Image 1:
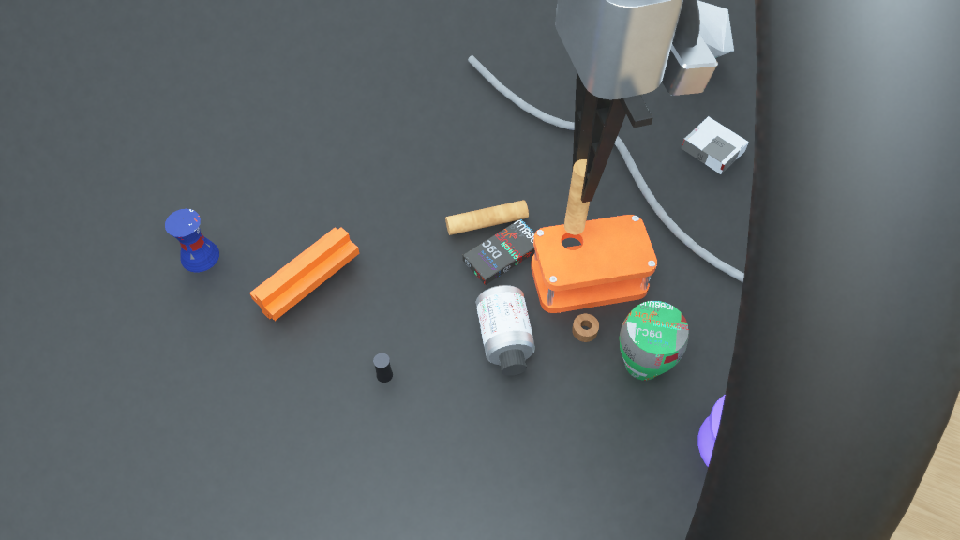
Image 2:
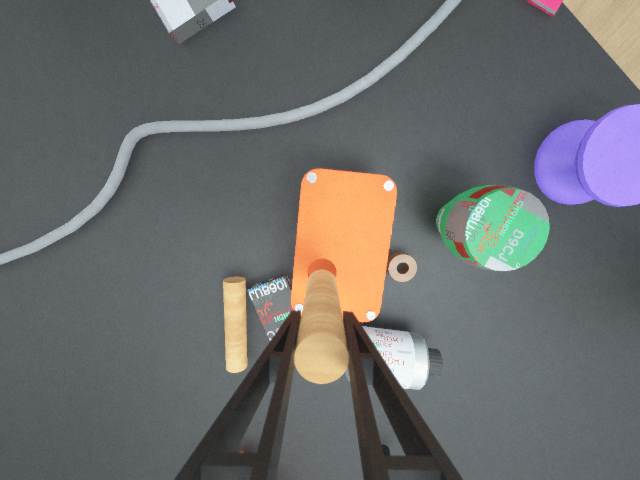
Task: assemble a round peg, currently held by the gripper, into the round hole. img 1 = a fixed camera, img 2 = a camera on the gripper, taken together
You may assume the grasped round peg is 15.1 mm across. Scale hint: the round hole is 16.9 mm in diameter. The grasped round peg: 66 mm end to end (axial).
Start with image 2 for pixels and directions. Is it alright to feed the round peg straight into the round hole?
Yes. It's lined up and straight, so push it straight in.
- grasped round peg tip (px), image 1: [574, 226]
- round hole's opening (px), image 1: [572, 241]
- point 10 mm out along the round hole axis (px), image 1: [573, 233]
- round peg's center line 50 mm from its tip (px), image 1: [582, 183]
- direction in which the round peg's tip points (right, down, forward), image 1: [-0.01, 0.54, 0.84]
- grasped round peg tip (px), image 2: [321, 284]
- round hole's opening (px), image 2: [322, 272]
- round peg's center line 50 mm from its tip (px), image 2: [321, 331]
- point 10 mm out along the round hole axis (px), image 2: [322, 277]
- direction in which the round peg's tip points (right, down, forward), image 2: [0.01, -0.16, 0.99]
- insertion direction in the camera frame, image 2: [0.01, -0.16, 0.99]
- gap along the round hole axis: 19 mm
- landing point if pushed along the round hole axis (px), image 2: [322, 273]
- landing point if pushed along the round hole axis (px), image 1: [571, 241]
